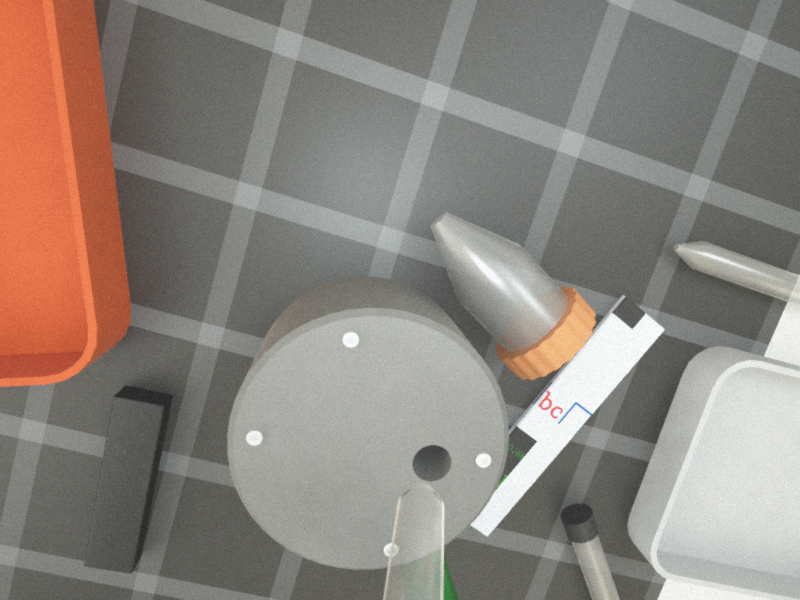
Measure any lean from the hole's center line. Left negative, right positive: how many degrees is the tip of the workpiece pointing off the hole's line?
10.6°
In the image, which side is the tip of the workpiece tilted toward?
Right
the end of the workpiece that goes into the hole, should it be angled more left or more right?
left
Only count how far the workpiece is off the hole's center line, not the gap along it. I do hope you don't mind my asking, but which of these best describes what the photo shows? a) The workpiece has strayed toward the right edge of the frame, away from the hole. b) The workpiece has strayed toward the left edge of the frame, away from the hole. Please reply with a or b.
b
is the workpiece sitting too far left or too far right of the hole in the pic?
too far left
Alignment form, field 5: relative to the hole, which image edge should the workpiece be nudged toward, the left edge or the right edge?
Right edge
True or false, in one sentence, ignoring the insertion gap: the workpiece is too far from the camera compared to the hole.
False, it is not too far from the camera.
